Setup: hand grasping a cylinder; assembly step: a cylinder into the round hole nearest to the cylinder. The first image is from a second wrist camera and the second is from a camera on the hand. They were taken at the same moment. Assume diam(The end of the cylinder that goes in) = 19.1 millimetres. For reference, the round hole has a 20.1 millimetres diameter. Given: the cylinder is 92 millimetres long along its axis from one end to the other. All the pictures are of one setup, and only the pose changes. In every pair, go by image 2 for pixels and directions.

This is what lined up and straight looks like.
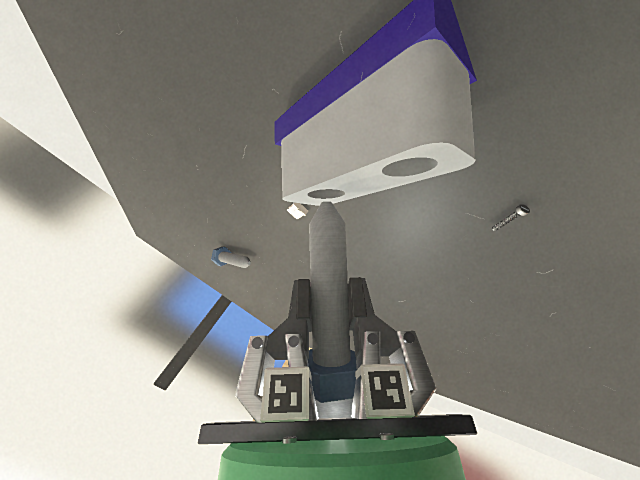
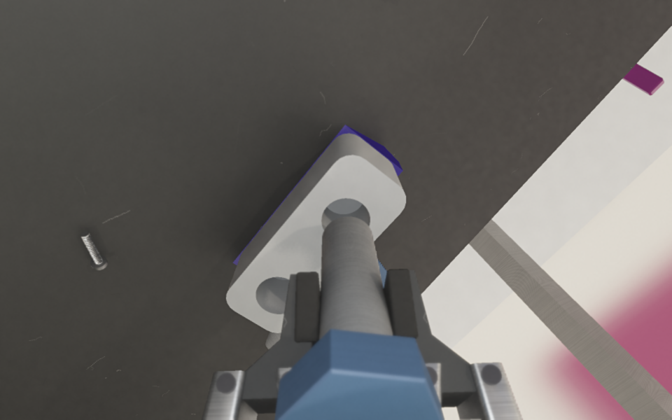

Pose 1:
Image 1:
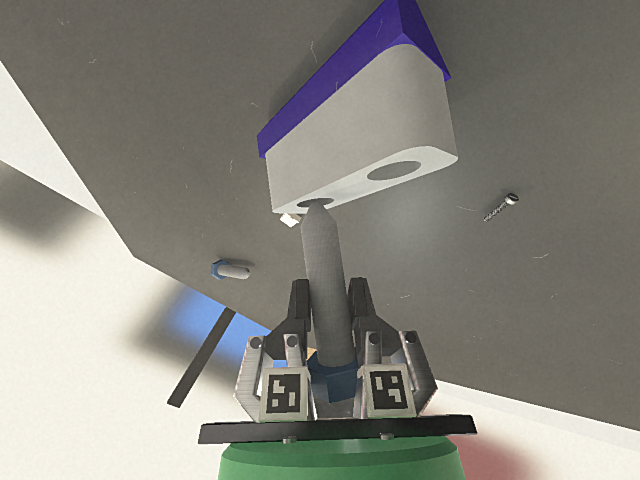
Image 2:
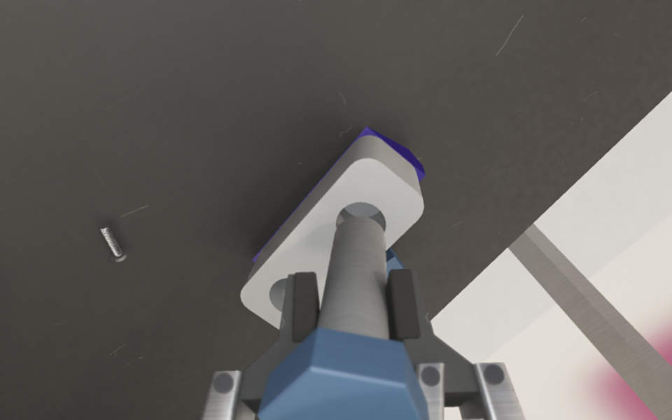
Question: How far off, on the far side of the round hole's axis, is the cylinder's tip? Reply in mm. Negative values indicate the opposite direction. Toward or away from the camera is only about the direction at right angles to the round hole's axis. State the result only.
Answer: 0.0

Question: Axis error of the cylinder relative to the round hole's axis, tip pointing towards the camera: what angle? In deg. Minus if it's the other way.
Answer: 0

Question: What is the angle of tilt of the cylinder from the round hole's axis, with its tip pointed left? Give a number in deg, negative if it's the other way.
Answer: 0
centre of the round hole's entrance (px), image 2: [360, 225]
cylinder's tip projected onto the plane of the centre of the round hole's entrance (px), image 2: [360, 224]
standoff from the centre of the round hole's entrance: 0.2 mm

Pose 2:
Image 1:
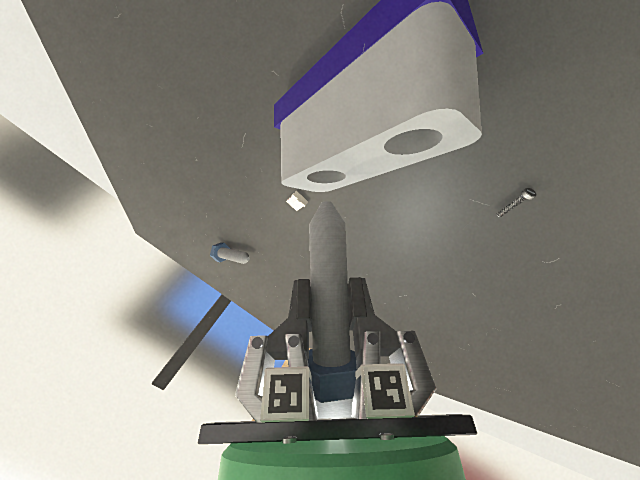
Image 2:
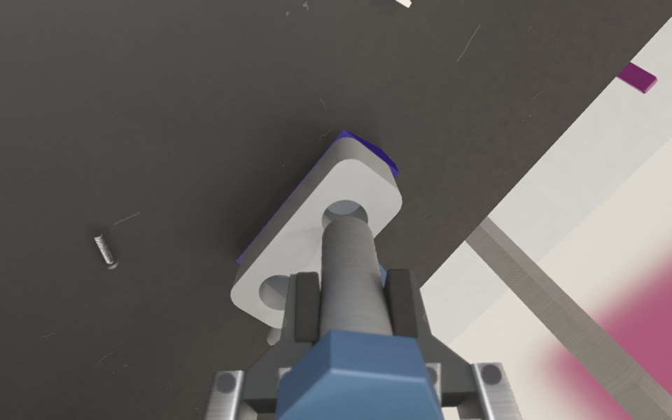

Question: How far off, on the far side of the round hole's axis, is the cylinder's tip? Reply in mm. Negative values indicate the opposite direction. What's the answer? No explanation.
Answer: -4.1

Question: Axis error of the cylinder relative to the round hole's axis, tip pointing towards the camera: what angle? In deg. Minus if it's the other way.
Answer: 0

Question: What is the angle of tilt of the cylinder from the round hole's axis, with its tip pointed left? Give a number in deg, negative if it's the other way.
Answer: 0
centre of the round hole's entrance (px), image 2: [344, 221]
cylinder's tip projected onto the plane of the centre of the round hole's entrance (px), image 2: [344, 212]
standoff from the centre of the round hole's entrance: 12.1 mm
